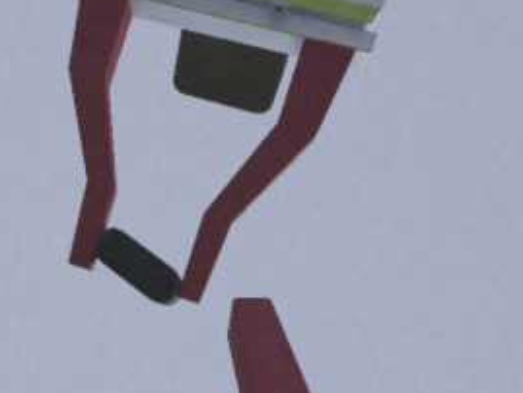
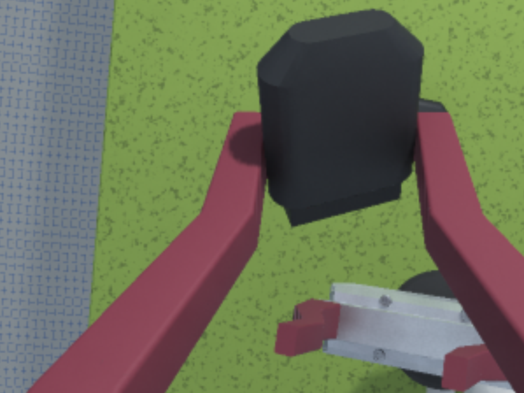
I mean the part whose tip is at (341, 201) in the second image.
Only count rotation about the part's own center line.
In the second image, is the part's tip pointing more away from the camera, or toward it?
away
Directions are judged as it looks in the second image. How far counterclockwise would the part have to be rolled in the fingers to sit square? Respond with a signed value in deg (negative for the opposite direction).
-20
